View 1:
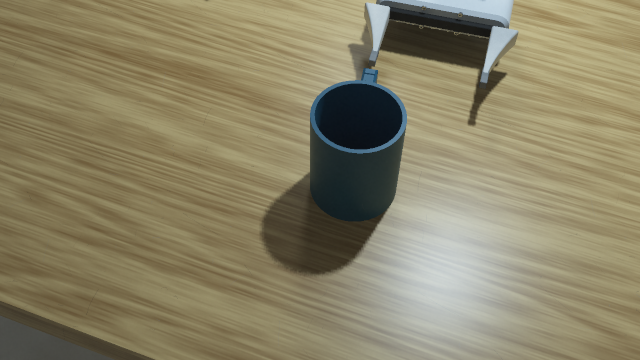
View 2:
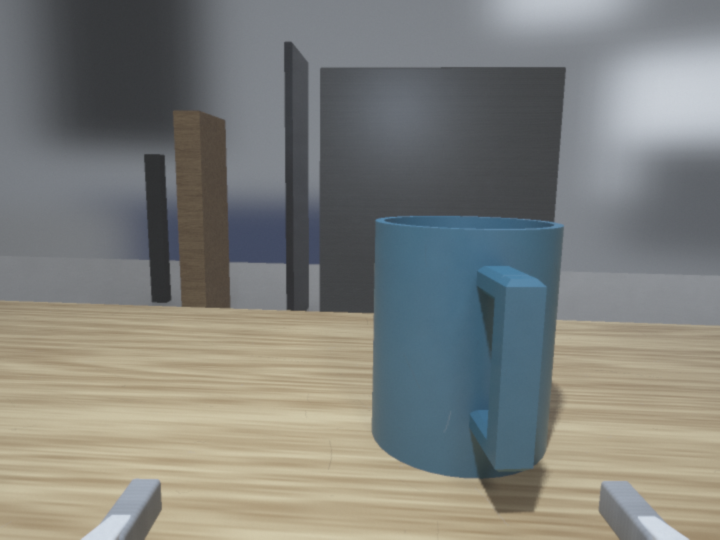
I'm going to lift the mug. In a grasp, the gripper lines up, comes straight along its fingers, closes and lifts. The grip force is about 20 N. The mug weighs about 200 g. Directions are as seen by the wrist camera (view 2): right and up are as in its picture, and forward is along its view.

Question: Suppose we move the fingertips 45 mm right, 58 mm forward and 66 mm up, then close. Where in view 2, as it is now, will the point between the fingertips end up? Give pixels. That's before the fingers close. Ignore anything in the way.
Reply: (512, 215)

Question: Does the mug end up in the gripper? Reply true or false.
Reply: false

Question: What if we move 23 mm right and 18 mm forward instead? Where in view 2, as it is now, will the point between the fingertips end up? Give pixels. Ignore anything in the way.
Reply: (469, 465)
